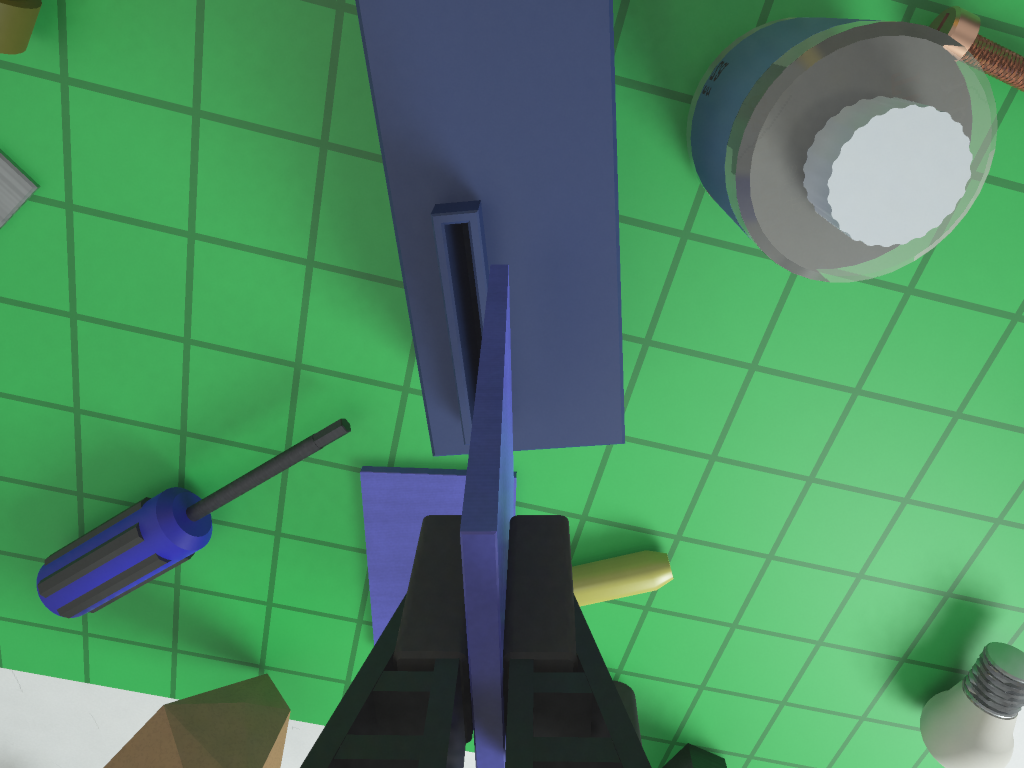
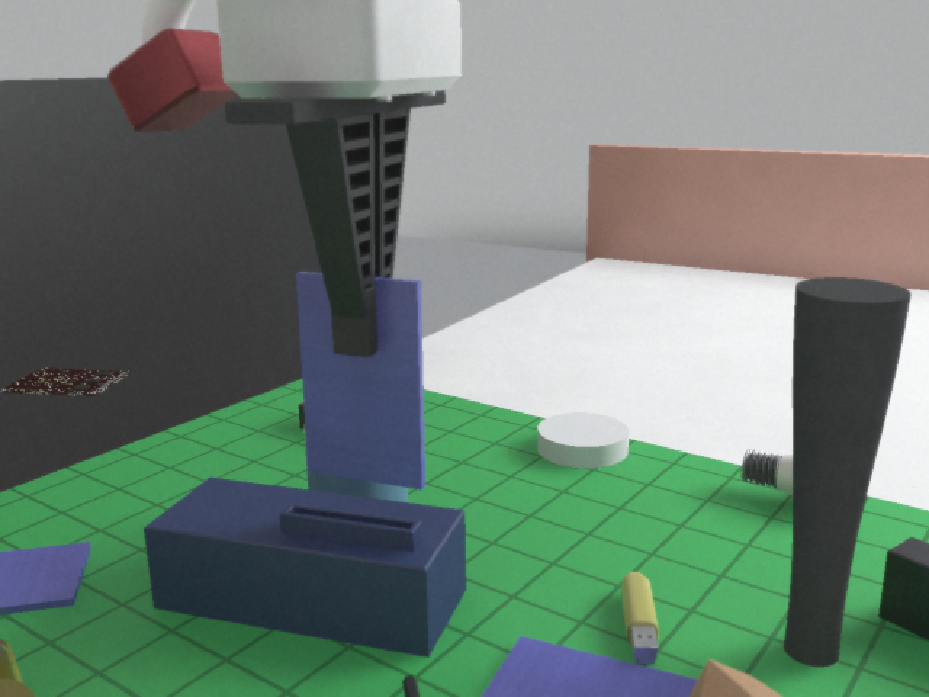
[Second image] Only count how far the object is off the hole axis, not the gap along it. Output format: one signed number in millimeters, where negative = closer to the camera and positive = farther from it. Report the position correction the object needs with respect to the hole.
-4.6

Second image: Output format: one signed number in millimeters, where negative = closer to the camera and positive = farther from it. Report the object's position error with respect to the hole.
4.6

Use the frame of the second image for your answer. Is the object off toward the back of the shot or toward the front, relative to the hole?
Toward the back

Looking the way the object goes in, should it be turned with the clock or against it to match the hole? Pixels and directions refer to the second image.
Against it

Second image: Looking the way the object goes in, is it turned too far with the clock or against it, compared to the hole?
With it

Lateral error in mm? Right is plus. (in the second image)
6.5 mm

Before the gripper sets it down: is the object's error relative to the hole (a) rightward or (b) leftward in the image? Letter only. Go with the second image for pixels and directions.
a
